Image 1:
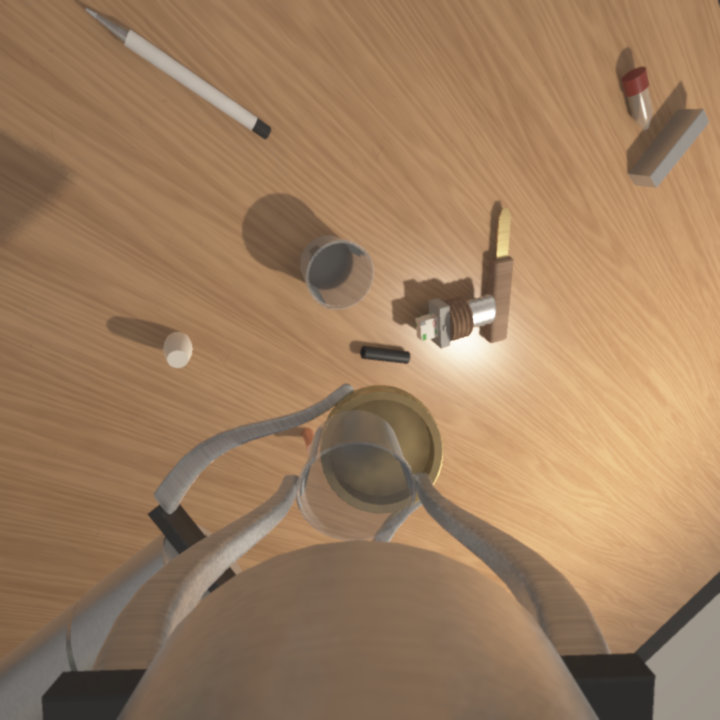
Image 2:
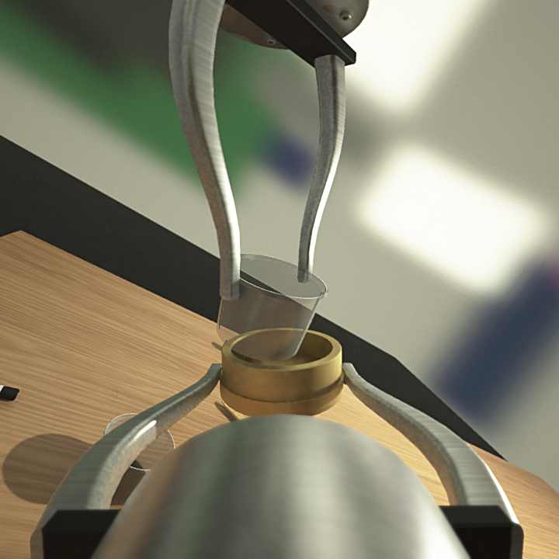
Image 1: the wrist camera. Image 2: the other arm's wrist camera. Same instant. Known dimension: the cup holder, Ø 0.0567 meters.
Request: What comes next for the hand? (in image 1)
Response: Tilt the grasped cup's back end 20.2 deg toward the top of the picture, pivoting on its leading end. Shift the grasped cup 14.6 mm to the right. Then guide it straight in.
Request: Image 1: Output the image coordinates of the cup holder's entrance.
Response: [382, 452]
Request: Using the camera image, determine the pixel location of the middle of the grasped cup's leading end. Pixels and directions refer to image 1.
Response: [354, 448]
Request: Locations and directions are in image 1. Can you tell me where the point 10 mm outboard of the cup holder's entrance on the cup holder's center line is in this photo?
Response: [383, 456]
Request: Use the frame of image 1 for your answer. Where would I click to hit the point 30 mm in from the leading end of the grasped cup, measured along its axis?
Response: [356, 485]
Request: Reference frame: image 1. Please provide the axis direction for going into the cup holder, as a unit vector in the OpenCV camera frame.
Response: [-0.04, -0.01, 1.00]
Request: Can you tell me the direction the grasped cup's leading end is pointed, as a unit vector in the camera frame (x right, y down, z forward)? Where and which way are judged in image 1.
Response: [-0.06, -0.36, 0.93]
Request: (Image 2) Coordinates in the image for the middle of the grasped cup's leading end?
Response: [258, 335]
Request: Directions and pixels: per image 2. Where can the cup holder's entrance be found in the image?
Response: [281, 345]
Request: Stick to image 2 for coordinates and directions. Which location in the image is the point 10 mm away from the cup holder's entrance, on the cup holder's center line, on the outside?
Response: [281, 327]
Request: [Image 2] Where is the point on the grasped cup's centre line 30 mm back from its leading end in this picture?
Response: [274, 284]
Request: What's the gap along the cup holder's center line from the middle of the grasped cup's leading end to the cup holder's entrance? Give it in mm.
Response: 8.9 mm
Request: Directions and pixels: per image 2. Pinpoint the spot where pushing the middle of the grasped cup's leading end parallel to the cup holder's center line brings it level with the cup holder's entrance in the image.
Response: [258, 351]
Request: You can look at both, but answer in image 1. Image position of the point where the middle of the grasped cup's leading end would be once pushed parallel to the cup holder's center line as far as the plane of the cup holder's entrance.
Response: [354, 444]
